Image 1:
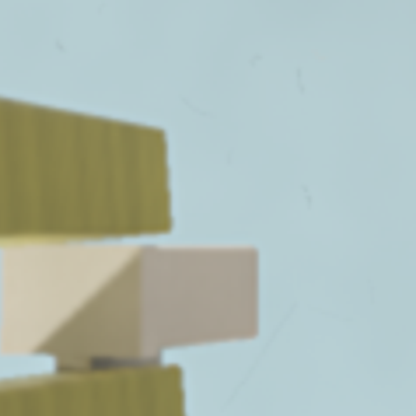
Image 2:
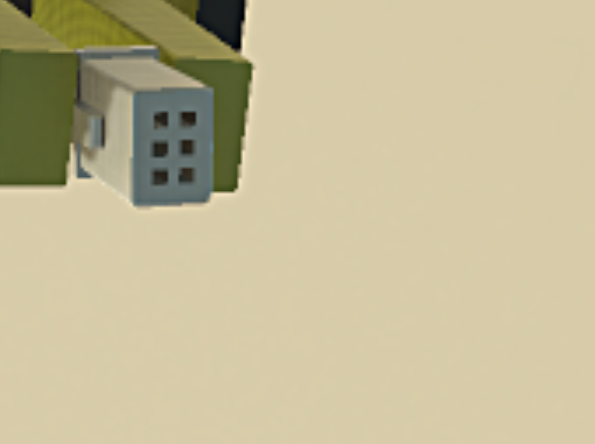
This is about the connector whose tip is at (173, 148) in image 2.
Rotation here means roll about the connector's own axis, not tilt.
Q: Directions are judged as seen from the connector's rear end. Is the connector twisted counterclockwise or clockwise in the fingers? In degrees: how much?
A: clockwise, 5 deg
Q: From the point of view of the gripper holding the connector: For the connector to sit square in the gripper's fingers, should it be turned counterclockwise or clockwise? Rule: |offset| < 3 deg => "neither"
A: counterclockwise
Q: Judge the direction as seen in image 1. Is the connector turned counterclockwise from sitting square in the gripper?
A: no
